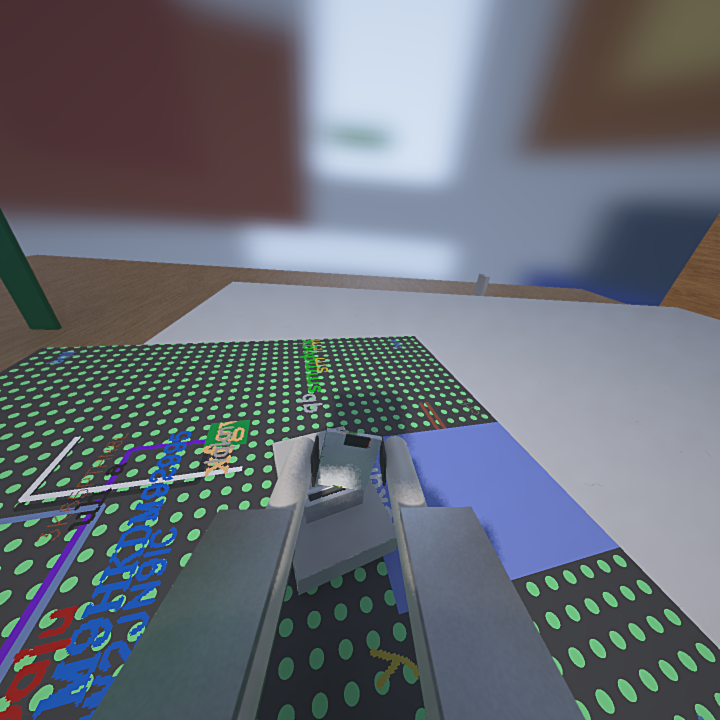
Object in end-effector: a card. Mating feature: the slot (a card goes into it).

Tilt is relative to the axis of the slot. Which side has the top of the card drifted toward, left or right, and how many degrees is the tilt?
Right, 9°

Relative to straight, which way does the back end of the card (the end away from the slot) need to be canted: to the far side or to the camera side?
Camera side

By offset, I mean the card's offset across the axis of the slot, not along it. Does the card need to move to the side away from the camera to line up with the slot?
Yes

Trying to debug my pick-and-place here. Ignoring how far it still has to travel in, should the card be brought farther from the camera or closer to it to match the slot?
Farther

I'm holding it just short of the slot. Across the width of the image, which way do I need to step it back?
To the left.

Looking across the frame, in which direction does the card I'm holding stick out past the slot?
To the right.

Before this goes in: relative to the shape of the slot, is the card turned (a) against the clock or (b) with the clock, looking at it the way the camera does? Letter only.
b

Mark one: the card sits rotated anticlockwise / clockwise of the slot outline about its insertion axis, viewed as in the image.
clockwise
